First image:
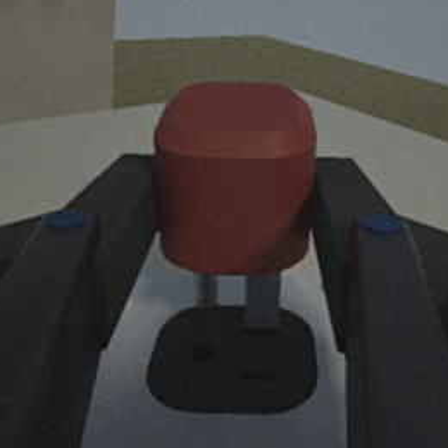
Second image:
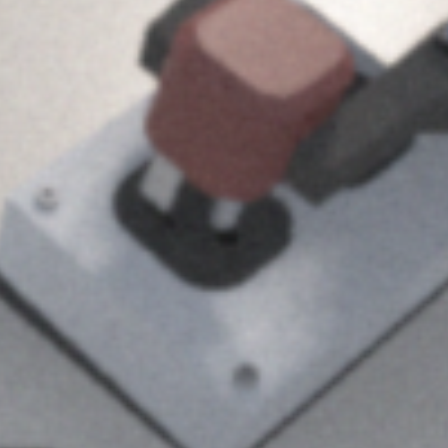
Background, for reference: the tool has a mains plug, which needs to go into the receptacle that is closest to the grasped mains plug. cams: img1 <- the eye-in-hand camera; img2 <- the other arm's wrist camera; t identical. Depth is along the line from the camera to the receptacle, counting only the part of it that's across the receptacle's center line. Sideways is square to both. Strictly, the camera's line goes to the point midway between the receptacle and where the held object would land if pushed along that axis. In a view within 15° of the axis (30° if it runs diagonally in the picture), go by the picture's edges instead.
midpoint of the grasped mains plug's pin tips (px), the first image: (235, 302)
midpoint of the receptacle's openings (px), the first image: (234, 352)
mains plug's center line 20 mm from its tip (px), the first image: (236, 216)
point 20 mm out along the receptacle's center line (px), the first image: (234, 261)
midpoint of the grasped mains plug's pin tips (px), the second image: (197, 200)
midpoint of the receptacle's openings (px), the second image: (202, 214)
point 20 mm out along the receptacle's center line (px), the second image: (227, 151)
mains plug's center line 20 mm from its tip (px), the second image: (230, 129)
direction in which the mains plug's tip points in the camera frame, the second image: [-0.12, 0.59, 0.80]
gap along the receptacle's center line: 8 mm
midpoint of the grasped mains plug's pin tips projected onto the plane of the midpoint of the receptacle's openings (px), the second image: (187, 225)
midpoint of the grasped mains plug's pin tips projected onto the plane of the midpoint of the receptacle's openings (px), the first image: (235, 337)

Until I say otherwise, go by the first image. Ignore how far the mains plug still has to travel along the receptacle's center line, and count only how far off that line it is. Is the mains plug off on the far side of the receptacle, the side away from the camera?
Yes

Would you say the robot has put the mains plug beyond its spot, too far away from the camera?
Yes

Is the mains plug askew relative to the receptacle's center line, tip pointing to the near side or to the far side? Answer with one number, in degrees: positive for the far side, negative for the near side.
6

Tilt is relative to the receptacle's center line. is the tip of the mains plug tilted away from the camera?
yes
